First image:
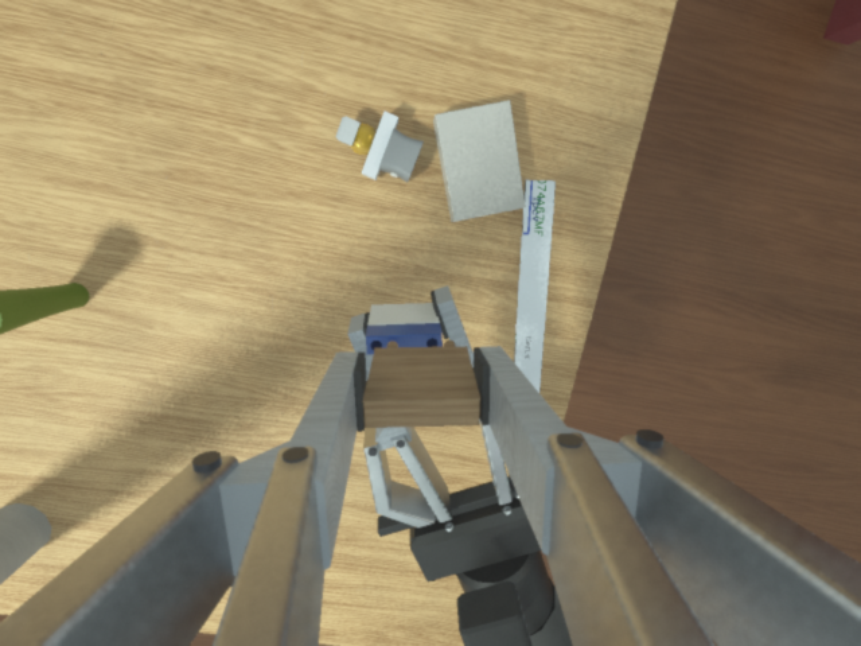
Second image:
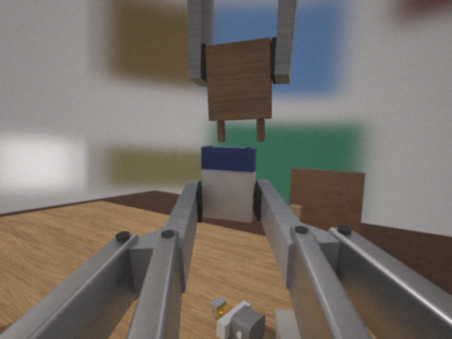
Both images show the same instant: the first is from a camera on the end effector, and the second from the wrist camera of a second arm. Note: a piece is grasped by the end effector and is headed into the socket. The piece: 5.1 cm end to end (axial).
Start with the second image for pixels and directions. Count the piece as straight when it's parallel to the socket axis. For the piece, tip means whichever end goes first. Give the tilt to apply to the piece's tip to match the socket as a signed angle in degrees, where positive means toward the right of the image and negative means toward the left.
-3°
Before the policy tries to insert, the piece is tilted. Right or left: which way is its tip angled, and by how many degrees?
Right, 3 degrees
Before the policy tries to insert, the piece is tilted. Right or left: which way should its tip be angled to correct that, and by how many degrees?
Left, 3 degrees
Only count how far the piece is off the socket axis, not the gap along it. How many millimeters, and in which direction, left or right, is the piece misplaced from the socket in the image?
6.6 mm, right
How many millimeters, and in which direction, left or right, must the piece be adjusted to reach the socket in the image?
6.6 mm, left
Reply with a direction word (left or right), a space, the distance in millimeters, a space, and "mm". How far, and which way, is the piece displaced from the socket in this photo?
right 6.6 mm
